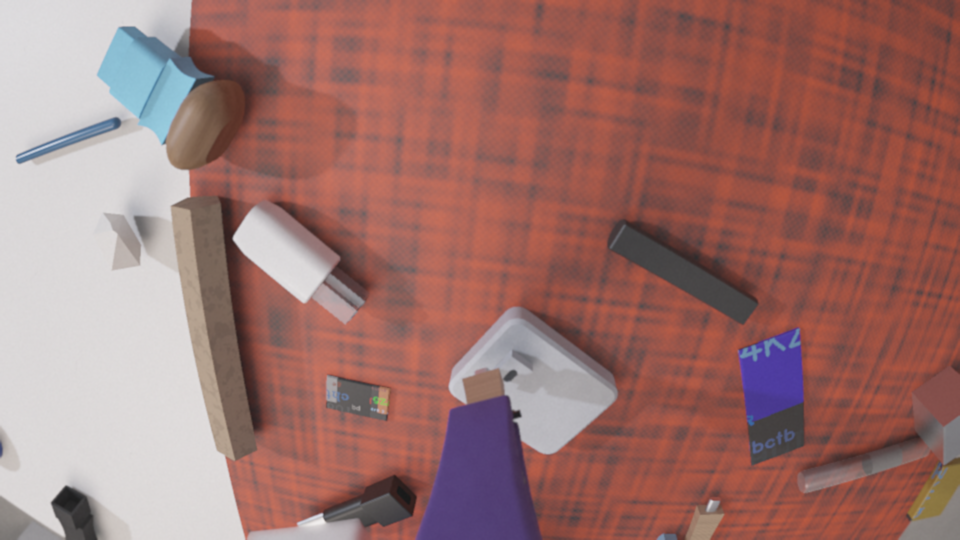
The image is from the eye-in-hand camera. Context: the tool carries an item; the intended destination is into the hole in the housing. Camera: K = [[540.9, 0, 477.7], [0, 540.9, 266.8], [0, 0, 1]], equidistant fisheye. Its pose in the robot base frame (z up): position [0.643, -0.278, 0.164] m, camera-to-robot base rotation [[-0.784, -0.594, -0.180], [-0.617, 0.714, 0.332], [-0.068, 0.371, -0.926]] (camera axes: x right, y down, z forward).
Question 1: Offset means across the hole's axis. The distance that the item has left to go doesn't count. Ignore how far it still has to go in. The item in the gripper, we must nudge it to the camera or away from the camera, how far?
Away from the camera, 1.9 mm.

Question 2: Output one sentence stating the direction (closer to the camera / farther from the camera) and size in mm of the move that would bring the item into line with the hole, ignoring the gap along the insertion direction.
Move it 1.9 mm farther from the camera.

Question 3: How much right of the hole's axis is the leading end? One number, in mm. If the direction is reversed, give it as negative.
-9.5

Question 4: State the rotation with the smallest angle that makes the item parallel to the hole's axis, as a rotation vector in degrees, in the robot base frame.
[-10, 1, 0]

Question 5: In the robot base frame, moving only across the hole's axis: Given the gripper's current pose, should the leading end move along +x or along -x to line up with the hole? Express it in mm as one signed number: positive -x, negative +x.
8.8

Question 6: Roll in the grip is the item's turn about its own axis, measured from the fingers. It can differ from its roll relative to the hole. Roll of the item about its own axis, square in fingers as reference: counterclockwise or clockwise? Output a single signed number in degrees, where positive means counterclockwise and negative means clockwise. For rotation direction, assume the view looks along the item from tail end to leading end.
0

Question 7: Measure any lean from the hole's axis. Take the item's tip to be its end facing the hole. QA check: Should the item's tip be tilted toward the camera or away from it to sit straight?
The tip should be tilted 8° toward the camera.

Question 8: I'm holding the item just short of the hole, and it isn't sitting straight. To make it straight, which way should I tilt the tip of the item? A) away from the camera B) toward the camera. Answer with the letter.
B

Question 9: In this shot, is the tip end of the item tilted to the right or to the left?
It's tilted to the left.

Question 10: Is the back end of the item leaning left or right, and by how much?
Right, 7°

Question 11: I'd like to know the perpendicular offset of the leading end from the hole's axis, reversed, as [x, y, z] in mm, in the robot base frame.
[-8.8, -4.0, 0.0]

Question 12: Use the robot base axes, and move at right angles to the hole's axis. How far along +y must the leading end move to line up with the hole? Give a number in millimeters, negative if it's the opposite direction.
-4.0

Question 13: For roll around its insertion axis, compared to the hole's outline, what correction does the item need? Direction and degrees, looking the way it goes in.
Counterclockwise 35°
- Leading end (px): x=481, y=372
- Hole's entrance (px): x=510, y=376
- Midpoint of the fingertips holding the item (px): x=484, y=417
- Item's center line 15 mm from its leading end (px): x=484, y=393
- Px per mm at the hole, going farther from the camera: 2.5
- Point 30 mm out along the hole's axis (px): x=508, y=434
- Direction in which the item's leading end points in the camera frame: [-0.06, -0.25, 0.97]
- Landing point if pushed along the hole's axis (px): x=482, y=369
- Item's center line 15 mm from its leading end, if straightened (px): x=478, y=398
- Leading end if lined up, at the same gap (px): x=510, y=378
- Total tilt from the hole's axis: 10 degrees
